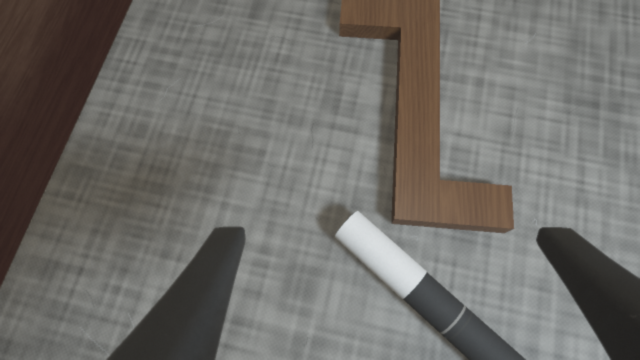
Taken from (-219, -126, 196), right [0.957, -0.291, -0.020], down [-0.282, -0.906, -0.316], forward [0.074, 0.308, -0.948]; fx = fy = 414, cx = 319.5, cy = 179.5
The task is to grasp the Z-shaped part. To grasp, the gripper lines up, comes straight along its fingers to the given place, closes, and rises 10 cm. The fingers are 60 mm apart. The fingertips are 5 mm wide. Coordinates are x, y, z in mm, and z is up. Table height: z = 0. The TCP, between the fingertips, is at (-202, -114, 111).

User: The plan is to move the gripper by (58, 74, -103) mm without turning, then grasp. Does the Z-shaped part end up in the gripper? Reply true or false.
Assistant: true
